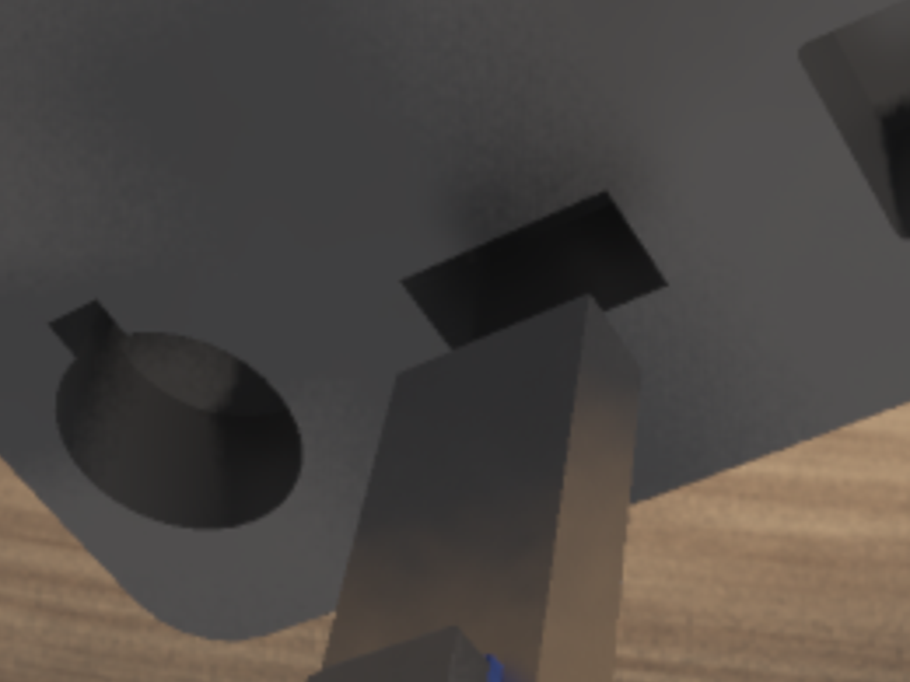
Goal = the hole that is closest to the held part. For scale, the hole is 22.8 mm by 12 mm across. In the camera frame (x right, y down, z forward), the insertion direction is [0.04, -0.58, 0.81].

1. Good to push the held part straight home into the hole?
Yes. It's lined up and straight, so slide it straight in.
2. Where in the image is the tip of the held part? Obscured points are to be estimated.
(517, 371)
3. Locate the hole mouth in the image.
(532, 283)
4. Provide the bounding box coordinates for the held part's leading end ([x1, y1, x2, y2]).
[396, 293, 641, 443]
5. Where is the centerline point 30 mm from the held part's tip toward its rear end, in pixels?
(474, 618)
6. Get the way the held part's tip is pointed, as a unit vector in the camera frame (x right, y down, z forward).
[0.04, -0.58, 0.81]
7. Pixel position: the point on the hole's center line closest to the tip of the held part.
(517, 369)
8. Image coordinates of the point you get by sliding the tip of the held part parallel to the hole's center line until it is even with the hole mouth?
(533, 285)
